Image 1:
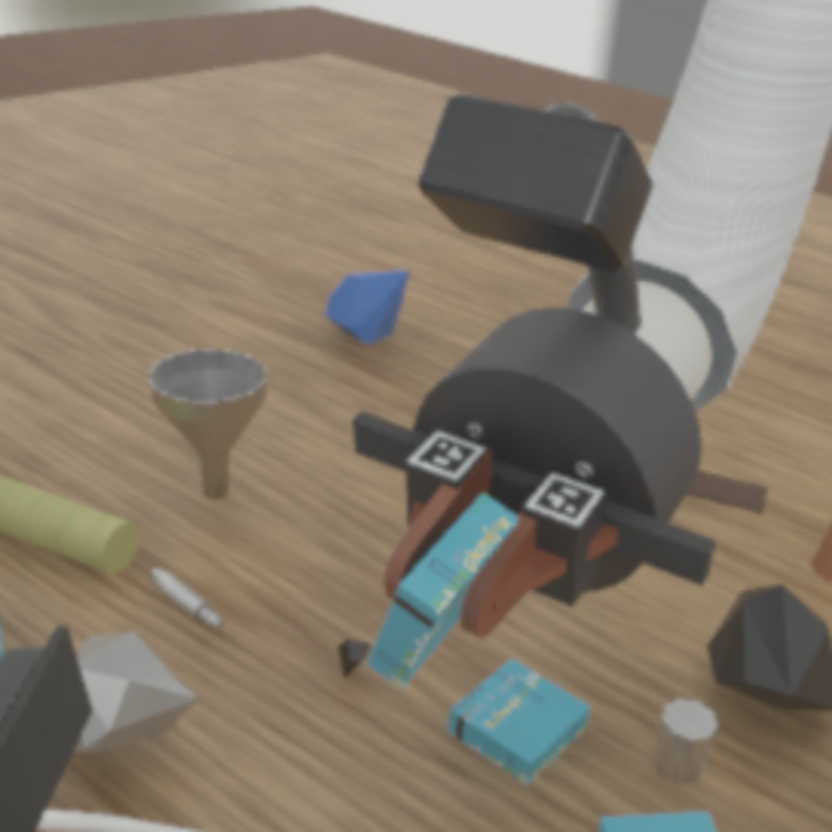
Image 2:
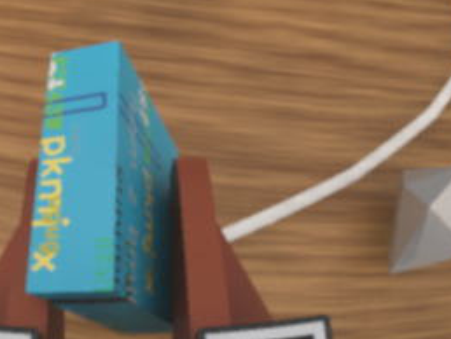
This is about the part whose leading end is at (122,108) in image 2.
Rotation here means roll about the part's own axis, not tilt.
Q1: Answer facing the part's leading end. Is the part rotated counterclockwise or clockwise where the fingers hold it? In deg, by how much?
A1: 18.6° clockwise
